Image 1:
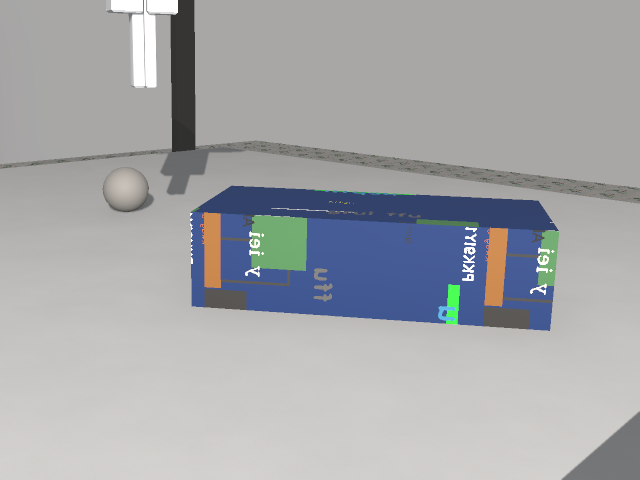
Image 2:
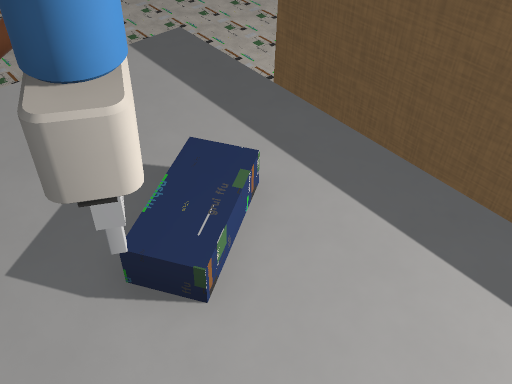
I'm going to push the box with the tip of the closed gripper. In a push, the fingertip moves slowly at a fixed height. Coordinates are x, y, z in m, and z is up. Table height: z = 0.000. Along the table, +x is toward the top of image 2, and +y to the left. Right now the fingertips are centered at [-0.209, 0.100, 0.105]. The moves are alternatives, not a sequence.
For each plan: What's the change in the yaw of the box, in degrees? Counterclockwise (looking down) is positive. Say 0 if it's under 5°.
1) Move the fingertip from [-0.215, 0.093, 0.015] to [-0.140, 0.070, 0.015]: 0
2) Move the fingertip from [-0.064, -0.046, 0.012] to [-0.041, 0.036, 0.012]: 21
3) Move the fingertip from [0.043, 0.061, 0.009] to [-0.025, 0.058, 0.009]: 0
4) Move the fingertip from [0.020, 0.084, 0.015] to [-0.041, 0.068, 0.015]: -13
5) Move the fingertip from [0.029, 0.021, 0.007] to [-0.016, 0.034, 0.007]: 0
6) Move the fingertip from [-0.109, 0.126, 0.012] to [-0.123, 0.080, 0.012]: 17
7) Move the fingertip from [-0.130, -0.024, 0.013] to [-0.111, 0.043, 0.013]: -13
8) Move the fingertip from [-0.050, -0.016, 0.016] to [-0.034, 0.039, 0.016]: 23
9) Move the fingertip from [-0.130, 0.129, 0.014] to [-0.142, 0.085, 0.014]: 16
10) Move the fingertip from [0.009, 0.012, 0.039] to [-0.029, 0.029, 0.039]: 0
